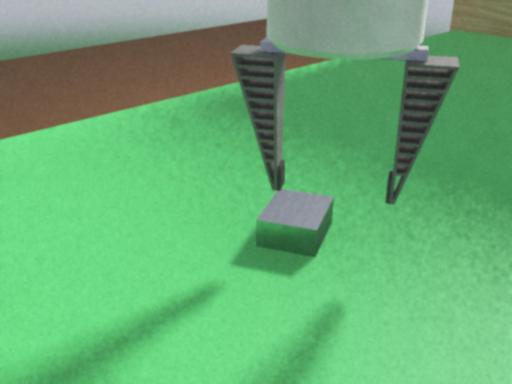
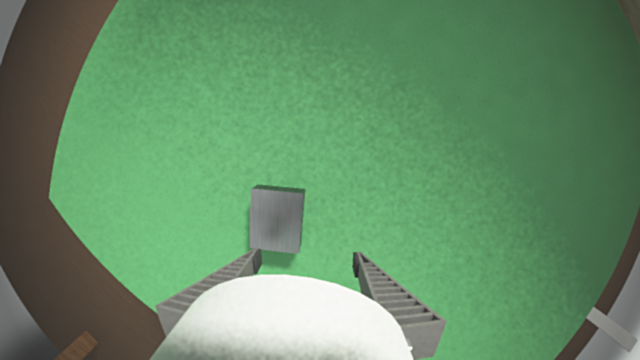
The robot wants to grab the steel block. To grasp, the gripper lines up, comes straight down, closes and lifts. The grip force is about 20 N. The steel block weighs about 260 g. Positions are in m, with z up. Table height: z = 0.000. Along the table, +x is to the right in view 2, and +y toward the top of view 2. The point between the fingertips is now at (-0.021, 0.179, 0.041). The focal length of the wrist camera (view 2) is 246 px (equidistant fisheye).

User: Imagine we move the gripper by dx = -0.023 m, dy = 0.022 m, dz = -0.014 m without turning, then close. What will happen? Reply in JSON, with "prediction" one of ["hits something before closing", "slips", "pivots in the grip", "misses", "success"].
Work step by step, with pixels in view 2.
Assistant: Open fingertips: (233, 218) and (318, 221)
Their height above the table: 0.027 m
Way in: clear.
Between the pads: nothing. They close 0.008 m short of it.
Answer: {"prediction": "misses"}
